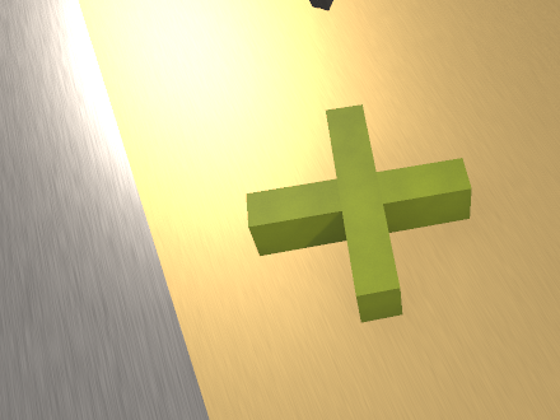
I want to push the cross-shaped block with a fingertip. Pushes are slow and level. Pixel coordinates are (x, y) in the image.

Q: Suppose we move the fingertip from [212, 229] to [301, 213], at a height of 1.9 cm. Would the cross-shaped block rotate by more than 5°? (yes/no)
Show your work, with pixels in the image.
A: In the image, it goes mostly right.
The center of mass is at [361, 206].
The push's line passes through the center of mass.
Pushing right, through the center of mass, slides it with almost no turn.
Answer: no
